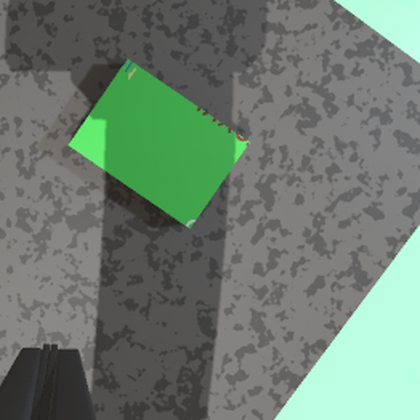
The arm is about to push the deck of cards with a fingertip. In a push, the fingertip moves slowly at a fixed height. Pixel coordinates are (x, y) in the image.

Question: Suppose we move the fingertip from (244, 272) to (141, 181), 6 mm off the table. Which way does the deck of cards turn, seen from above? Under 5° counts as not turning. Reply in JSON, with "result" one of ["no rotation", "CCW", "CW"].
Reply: {"result": "CW"}
